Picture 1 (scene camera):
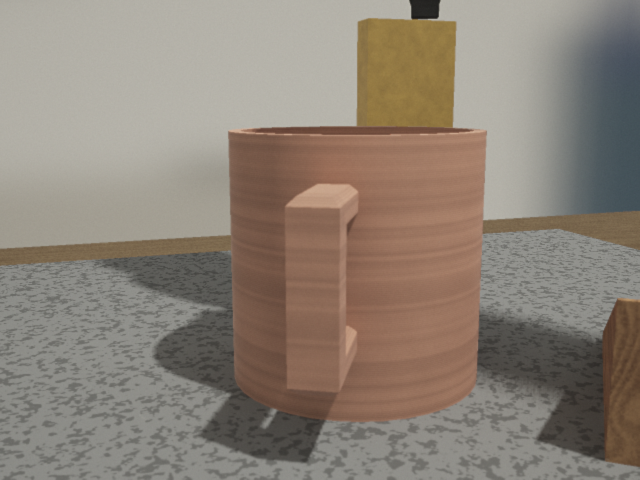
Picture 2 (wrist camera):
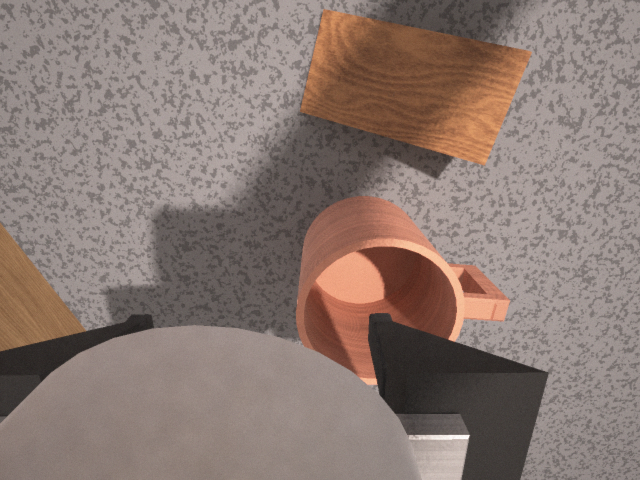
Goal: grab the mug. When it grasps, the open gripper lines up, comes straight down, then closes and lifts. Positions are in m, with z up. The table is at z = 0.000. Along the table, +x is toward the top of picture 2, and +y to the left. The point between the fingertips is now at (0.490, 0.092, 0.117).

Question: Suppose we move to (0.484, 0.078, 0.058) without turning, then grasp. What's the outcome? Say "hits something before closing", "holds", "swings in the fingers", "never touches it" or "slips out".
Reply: holds
